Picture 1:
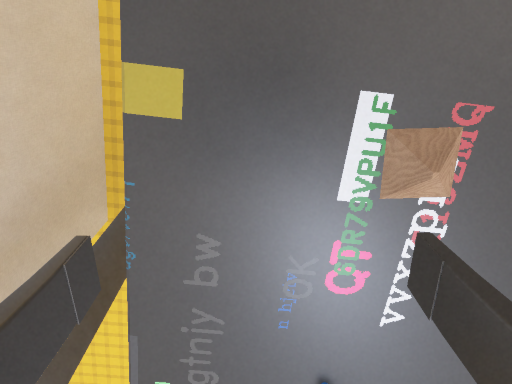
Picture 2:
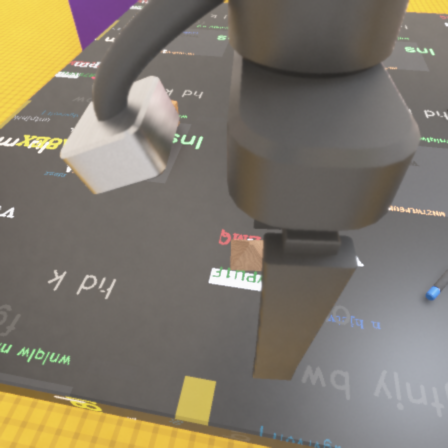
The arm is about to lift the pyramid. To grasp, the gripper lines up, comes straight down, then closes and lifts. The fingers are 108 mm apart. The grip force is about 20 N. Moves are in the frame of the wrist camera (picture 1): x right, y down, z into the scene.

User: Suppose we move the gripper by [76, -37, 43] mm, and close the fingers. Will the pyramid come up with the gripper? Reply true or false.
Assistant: false

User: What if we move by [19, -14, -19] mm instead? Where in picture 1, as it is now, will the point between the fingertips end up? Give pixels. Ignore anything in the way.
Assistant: [319, 226]

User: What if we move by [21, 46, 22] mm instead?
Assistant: [306, 364]

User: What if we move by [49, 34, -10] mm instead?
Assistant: [410, 376]

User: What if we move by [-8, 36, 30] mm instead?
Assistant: [234, 333]

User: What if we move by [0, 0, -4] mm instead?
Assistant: [254, 263]

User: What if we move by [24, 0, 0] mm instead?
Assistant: [324, 261]

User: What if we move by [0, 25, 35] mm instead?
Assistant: [254, 303]
